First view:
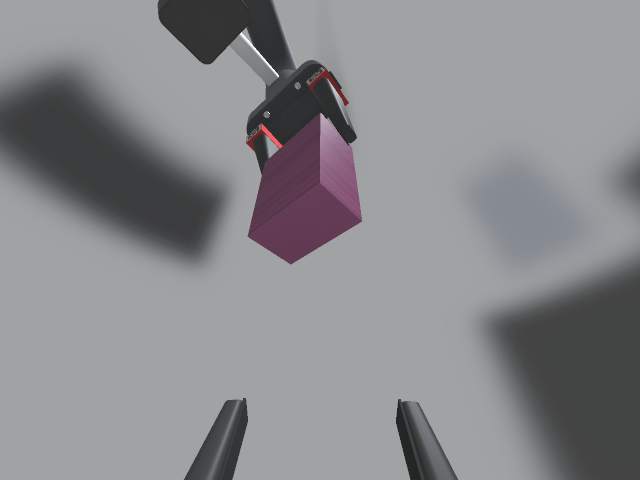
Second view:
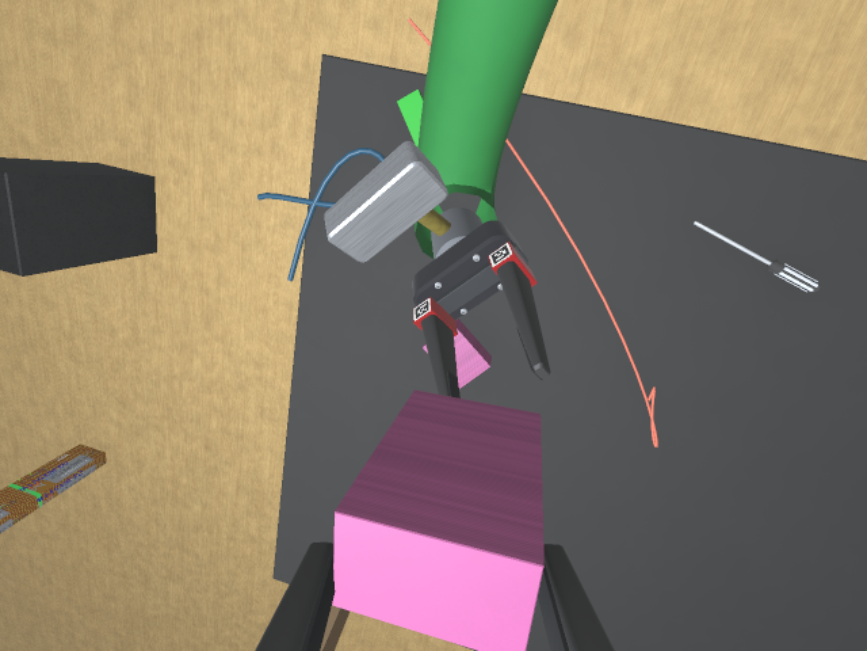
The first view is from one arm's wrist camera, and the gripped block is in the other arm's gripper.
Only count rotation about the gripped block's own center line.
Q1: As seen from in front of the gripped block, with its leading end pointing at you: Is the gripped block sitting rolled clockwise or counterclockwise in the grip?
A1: Counterclockwise
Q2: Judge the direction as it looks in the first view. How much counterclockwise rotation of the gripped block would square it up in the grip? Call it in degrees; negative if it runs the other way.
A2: -5
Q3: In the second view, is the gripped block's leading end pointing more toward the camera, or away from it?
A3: Away
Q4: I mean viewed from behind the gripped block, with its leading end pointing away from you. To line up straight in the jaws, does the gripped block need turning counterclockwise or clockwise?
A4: Counterclockwise
